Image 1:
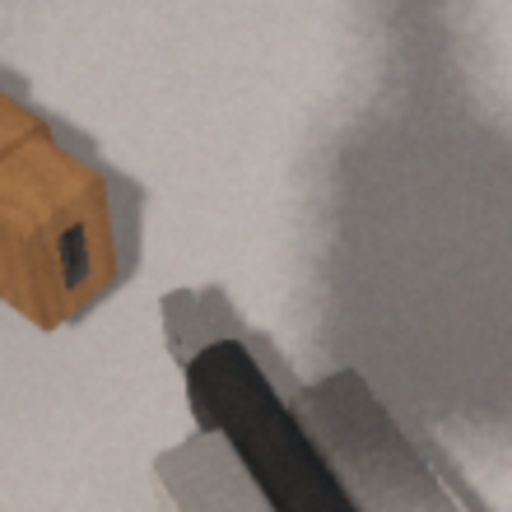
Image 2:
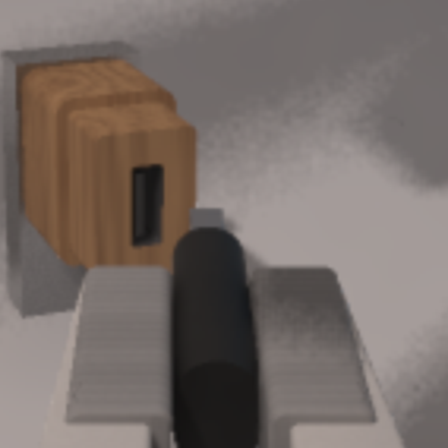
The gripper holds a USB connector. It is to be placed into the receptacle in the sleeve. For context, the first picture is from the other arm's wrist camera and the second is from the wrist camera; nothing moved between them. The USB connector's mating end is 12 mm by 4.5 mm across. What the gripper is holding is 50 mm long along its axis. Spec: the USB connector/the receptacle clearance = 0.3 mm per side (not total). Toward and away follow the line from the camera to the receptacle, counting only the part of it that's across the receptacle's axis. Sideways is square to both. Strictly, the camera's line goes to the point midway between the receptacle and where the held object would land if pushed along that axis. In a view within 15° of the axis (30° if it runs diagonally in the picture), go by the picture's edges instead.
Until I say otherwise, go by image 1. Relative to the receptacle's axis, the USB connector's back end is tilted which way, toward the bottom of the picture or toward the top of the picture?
Down
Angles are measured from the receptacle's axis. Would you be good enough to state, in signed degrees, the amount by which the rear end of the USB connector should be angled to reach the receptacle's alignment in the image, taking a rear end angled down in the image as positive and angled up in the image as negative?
-18°
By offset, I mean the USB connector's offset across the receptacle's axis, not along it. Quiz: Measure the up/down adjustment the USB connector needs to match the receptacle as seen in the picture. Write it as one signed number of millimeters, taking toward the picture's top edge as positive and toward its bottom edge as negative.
-1.3 mm
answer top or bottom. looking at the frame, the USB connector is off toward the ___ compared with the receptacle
top
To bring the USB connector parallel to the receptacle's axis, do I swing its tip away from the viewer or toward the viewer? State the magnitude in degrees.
Toward, 11°
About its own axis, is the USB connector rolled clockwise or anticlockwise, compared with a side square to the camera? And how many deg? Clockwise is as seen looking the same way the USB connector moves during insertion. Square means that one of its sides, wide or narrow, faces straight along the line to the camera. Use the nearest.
Clockwise, 15°
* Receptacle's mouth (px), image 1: [74, 256]
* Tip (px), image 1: [176, 316]
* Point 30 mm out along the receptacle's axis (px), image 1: [229, 364]
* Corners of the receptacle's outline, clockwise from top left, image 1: [56, 238], [81, 218], [90, 273], [67, 293]
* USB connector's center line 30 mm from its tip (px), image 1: [278, 473]
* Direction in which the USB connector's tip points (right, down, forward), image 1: [-0.47, -0.57, 0.67]
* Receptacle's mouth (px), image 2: [147, 206]
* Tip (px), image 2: [206, 249]
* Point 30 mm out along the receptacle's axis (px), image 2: [229, 282]
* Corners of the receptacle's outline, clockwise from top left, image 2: [130, 167], [163, 163], [163, 243], [131, 248]
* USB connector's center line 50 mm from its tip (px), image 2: [216, 424]
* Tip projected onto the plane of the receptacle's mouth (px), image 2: [156, 203]
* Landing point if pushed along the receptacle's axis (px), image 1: [80, 250]
